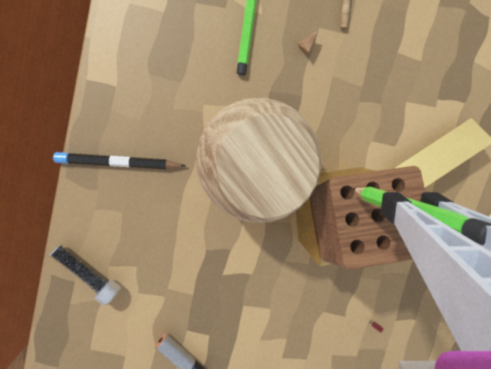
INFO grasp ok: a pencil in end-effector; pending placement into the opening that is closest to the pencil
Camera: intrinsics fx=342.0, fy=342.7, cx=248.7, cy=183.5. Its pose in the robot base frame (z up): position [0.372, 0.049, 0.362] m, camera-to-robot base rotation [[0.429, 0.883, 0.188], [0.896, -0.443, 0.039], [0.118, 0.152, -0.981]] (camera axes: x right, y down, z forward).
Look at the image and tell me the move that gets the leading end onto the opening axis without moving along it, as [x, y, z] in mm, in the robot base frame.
[0.8, -0.9, 0.3]
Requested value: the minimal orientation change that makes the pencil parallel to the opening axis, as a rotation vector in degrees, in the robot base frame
[0, -19, 2]
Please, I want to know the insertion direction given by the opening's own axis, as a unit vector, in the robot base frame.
[0.27, -0.09, -0.96]
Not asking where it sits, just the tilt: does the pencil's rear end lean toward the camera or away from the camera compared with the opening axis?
Away
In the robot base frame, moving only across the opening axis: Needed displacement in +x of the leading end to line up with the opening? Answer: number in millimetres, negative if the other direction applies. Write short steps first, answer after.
Move down in the image ≈ 1.0 mm, along [0.94, -0.17, 0.28]
Move away from the camera ≈ -0.8 mm, along [0.19, 0.98, -0.04]
x: 1.0 × 0.94 + -0.8 × 0.19 = 0.8 mm
=> +0.8
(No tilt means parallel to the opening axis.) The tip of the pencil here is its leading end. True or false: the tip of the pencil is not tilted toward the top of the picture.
False
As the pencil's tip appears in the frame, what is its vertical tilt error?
Tip tilted up
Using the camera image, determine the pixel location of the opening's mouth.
(347, 192)
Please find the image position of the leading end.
(353, 189)
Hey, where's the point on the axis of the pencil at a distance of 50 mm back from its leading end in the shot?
(398, 204)
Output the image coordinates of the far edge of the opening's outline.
(353, 190)
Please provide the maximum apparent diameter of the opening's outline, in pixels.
15 px
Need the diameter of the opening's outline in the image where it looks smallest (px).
14 px
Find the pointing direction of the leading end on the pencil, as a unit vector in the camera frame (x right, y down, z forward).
[-0.23, -0.16, 0.96]
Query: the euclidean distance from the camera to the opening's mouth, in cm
27.0 cm
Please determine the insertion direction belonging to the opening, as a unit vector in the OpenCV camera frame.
[-0.08, 0.13, 0.99]
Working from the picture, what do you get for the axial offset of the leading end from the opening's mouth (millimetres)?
11.8 mm
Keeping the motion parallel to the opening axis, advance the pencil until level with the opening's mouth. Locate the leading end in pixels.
(347, 190)
